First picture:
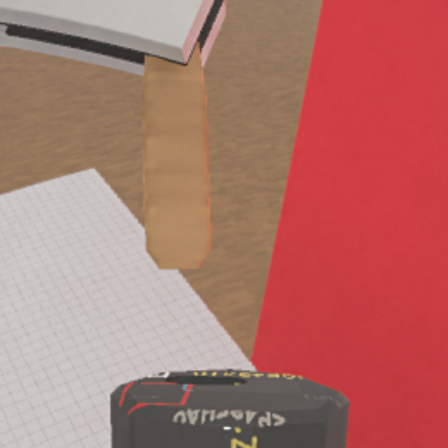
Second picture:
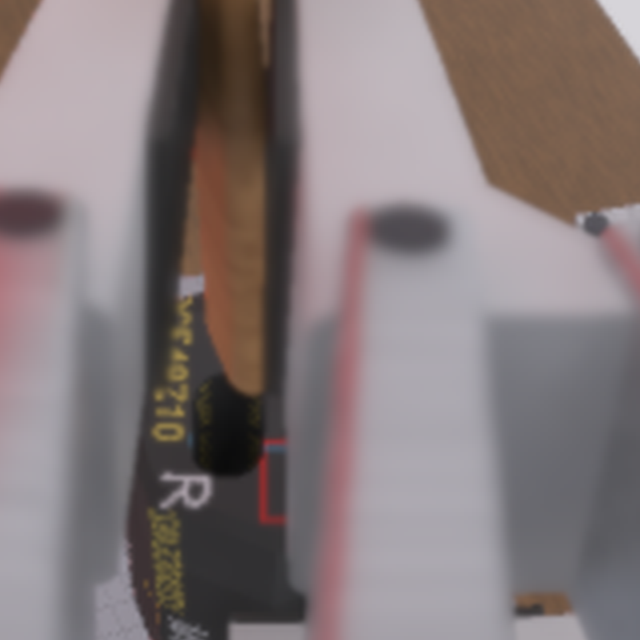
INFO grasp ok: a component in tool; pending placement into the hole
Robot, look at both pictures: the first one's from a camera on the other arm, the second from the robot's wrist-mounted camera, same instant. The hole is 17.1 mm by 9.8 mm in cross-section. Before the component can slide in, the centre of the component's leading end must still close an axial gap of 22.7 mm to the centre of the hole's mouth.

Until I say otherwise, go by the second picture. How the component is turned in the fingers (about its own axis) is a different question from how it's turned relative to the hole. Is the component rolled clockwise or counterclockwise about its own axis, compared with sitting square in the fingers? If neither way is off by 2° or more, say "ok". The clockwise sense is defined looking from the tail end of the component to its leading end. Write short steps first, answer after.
Across its leading end, its midline runs from (229, 369) to (257, 360)
Square in the fingers, that would run from (228, 364) to (258, 364)
So it's rolled about 22° counterclockwise
=> counterclockwise
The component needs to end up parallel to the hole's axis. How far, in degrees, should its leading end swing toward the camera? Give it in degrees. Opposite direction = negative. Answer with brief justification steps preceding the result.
Leading end at (243, 364)
50 mm back along its center line: (232, 82)
If it were straight, that would be at (249, 61)
The difference has a component of 20.2 px toward the camera
At about 7.46 px/mm, that's 20.2 / 7.46 = 2.7 mm
Its tail end leans asin(2.7 / 50) = 3° that way, so its leading end points away from the camera
=> 3
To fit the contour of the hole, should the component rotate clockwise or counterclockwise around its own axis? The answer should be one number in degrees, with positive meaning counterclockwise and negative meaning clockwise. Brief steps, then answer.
Across its leading end, its midline runs from (229, 369) to (257, 360)
Matched to the hole, that would run from (228, 364) to (258, 364)
So it's rolled about 22° counterclockwise
=> -22
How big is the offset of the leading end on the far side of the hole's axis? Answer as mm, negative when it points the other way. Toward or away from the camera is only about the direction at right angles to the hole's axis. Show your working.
The second picture: leading end at (243, 364), hole at (228, 424)
The first picture: leading end at (179, 269), hole at (205, 380)
Let g be the gap along the axis, d the offset away from the second picture's camera, and s the offset to the right in the second picture
s ≈ 1.7 mm
In the second picture it looks 7.2 mm out along the axis: 0.52 g + 0.85 d - 0.01 s = 7.2
In the first picture it looks 22.0 mm out along the axis: 0.98 g - 0.01 d - 0.19 s = 22.0
Solving: g = 22.7 mm, d = -5.4 mm
=> -5.4
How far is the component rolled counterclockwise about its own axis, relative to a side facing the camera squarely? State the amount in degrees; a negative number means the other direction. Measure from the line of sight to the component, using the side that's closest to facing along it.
18
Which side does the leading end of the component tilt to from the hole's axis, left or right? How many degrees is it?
right, 2°
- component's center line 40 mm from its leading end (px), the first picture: (173, 78)
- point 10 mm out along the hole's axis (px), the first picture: (206, 331)
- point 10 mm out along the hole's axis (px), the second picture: (228, 384)
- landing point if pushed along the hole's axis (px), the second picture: (240, 458)
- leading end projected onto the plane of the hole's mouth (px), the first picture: (178, 381)
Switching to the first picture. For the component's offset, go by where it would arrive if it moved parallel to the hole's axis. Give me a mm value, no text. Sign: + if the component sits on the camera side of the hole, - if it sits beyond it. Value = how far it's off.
1.4
